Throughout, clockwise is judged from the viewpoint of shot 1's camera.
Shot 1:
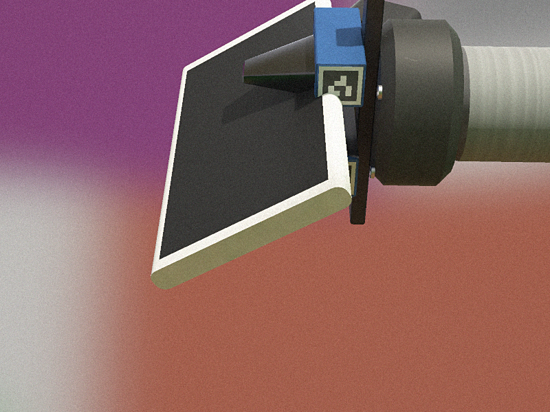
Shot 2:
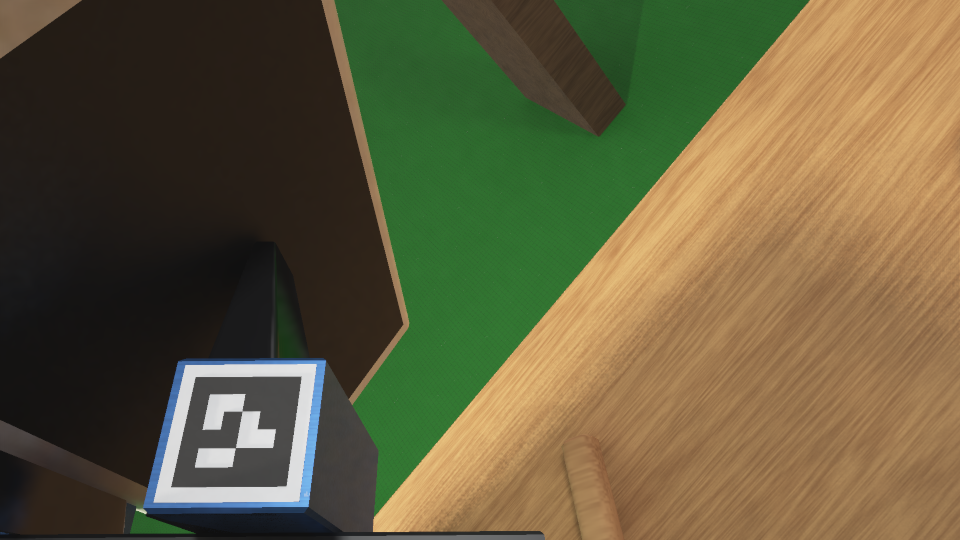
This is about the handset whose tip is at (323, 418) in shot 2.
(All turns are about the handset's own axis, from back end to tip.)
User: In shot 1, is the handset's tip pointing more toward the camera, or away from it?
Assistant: Toward
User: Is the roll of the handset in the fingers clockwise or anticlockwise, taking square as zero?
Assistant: Anticlockwise
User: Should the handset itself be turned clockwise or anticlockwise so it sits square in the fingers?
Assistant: Clockwise
